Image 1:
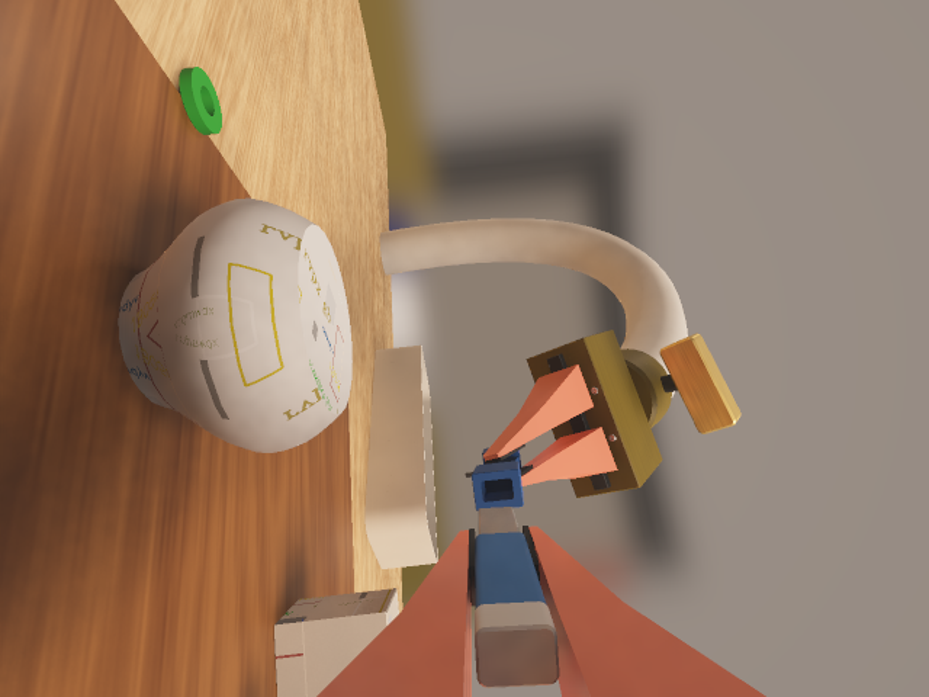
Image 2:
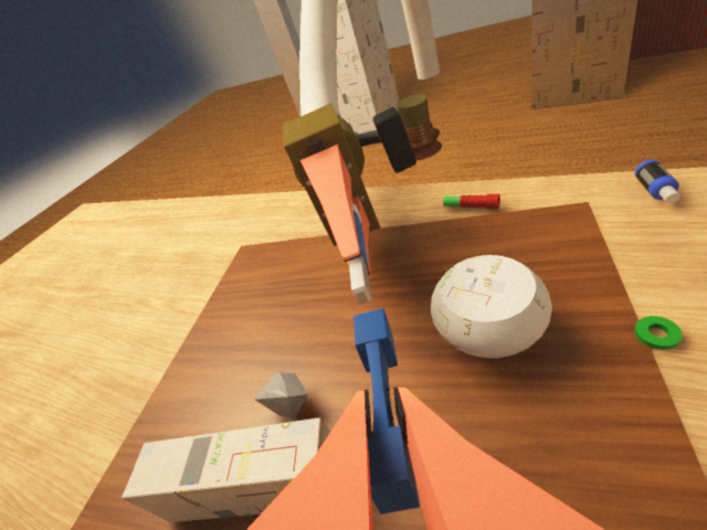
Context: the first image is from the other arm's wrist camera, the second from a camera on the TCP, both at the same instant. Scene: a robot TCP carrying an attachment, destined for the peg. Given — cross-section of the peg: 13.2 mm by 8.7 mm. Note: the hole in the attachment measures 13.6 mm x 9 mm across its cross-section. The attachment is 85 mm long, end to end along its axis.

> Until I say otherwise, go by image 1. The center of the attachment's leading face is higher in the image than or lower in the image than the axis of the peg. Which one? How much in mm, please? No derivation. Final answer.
4.7 mm higher
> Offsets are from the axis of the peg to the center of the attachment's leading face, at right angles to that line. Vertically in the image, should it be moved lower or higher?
Lower
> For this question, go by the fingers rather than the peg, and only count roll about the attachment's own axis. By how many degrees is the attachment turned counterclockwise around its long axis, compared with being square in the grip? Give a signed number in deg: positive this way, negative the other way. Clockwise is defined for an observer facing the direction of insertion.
12
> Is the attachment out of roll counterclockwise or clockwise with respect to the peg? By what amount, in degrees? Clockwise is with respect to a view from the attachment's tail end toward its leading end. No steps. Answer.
4 degrees clockwise
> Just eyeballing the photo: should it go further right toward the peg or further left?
It should go further left.
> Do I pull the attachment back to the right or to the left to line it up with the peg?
left
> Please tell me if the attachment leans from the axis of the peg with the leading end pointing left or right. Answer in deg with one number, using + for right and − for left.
-5
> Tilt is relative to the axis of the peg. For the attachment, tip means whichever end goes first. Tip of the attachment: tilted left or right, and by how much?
Left by 5°
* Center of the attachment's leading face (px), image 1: [497, 490]
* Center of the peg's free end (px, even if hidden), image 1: [495, 517]
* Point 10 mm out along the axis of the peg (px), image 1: [494, 510]
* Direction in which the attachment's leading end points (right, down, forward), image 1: [-0.10, -0.06, -0.99]
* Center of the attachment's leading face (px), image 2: [373, 325]
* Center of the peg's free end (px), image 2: [362, 297]
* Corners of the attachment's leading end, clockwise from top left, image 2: [353, 315], [383, 307], [393, 335], [364, 342]
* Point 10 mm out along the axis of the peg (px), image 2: [363, 309]
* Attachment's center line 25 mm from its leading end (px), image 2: [377, 362]
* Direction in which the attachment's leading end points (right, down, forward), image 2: [-0.04, -0.56, 0.83]
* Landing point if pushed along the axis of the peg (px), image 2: [368, 292]
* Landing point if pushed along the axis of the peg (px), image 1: [500, 505]
